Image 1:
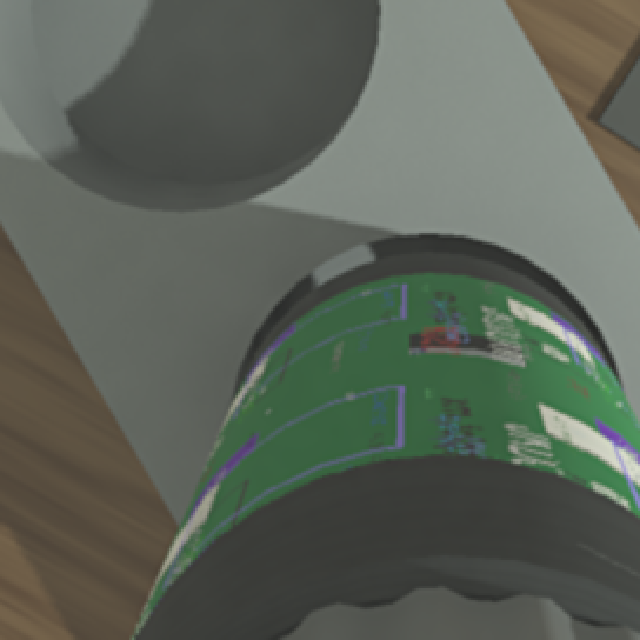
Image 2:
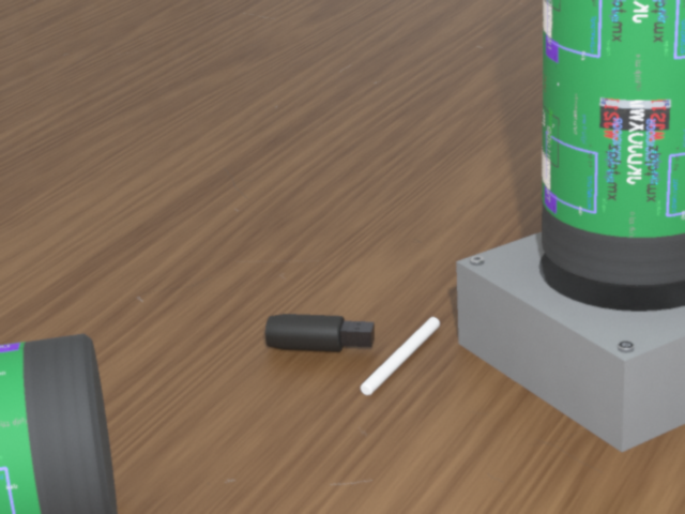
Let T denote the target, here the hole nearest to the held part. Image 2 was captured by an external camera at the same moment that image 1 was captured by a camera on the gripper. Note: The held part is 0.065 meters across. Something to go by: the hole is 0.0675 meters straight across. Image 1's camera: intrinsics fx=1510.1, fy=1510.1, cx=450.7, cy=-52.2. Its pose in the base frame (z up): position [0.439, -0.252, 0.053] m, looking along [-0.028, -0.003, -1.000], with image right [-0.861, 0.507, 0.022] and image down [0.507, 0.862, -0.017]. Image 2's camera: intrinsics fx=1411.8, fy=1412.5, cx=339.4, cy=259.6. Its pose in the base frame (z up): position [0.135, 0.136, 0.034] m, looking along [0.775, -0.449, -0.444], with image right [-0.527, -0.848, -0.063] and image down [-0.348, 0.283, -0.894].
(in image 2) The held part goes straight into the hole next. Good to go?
Yes. It's lined up and straight, so guide it straight in.
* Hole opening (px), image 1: x=428, y=433
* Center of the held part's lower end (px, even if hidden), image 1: x=429, y=449
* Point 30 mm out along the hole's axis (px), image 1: x=430, y=495
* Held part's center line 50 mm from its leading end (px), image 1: x=433, y=568
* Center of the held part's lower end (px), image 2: x=632, y=248
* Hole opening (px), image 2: x=632, y=266
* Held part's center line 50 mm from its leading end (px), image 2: x=637, y=118
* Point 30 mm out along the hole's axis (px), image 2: x=634, y=191
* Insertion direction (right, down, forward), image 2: [0.06, 0.89, 0.44]
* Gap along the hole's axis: 0.76 cm
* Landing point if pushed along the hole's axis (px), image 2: x=631, y=267
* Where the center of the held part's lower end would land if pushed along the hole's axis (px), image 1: x=428, y=435
